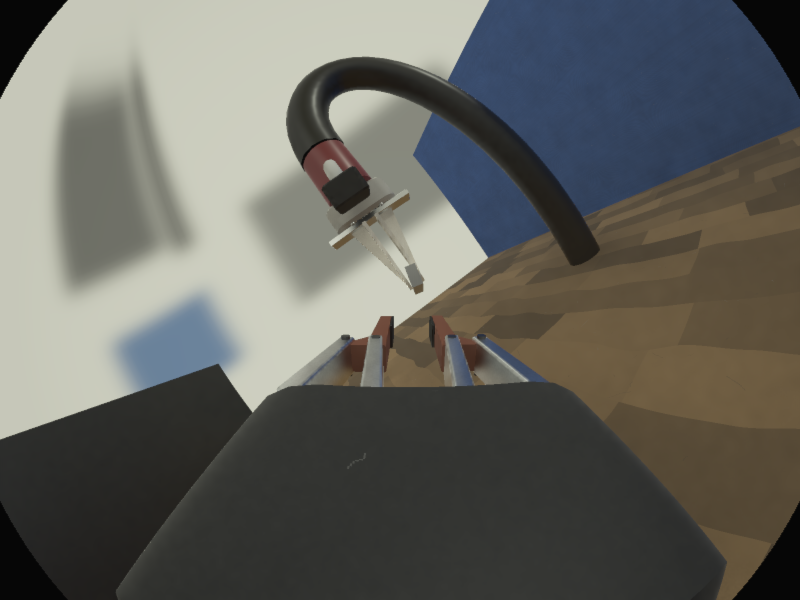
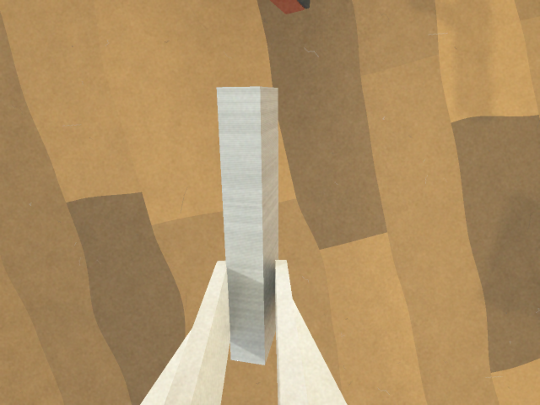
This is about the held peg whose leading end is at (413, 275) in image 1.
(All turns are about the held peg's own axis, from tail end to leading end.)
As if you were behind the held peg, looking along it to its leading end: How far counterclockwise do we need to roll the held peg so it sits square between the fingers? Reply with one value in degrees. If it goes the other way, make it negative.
-13
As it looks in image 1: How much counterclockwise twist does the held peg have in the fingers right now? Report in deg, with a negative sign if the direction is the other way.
-13
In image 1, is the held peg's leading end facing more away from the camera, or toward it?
Toward
